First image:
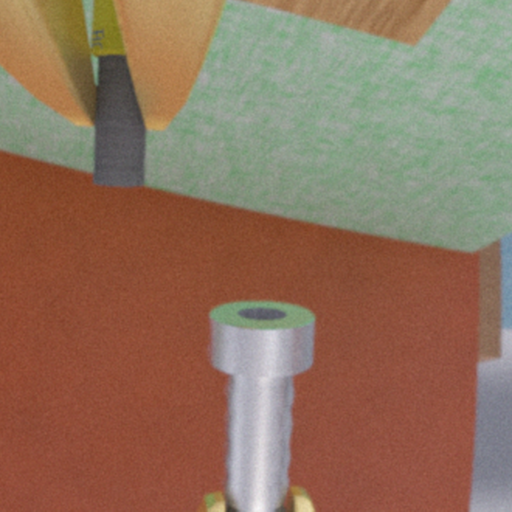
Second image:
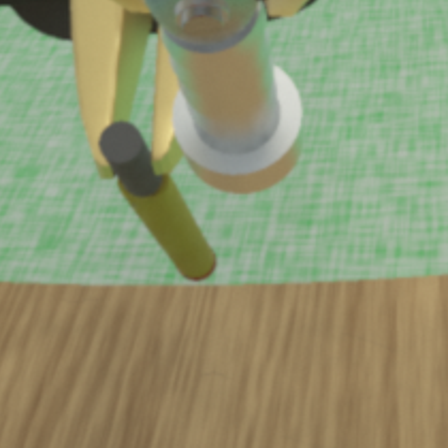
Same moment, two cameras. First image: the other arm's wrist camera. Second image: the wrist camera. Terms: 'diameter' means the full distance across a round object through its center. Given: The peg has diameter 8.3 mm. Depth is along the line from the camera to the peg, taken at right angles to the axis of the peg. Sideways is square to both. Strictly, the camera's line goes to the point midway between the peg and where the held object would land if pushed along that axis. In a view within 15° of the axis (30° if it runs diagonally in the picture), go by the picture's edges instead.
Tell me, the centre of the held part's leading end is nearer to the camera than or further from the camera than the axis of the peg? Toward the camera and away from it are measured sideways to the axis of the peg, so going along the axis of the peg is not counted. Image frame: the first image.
further

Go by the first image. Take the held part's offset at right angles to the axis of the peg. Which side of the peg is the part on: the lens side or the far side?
the far side
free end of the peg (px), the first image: [118, 184]
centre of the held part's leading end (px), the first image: [262, 313]
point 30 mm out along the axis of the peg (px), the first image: [117, 360]
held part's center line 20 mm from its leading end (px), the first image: [258, 413]
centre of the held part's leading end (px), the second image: [242, 136]
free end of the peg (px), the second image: [120, 141]
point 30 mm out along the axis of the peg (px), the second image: [77, 70]
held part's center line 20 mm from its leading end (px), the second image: [227, 79]
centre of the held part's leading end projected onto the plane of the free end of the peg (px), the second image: [256, 185]
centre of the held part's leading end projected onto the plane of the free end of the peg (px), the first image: [267, 184]

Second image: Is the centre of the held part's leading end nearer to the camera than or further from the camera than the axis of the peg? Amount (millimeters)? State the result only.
18.9 mm nearer

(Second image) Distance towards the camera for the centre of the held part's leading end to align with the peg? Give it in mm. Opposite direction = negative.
-18.9
